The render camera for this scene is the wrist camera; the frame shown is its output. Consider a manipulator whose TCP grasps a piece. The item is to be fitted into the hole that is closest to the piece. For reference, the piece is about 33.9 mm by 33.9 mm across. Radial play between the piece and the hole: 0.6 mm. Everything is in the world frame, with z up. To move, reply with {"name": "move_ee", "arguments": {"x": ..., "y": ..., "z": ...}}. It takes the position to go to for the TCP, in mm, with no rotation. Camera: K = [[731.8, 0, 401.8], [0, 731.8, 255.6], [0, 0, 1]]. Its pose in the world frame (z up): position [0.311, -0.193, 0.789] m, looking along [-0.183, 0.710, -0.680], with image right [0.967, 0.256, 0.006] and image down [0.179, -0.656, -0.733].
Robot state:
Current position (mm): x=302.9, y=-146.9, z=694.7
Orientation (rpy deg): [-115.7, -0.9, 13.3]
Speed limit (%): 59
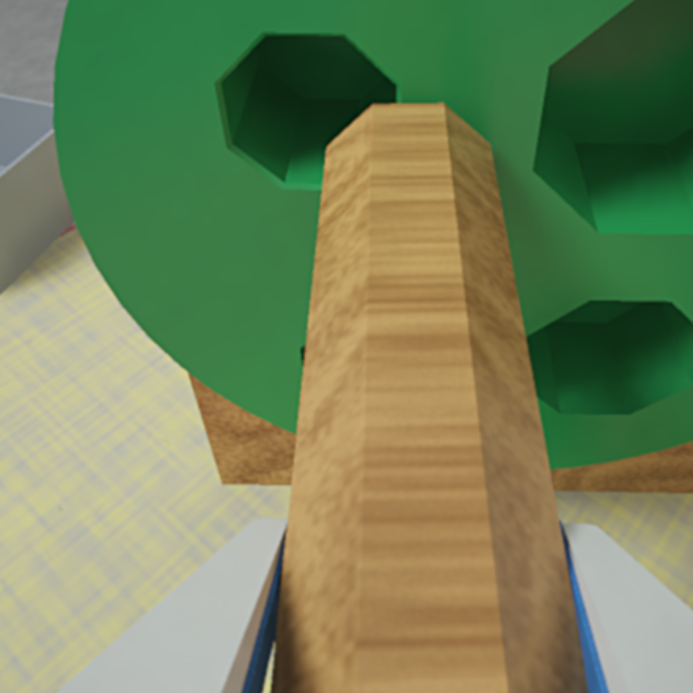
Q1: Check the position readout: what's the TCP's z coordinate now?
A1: 694.7 mm

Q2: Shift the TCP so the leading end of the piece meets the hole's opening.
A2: {"name": "move_ee", "arguments": {"x": 283.2, "y": -151.1, "z": 706.8}}
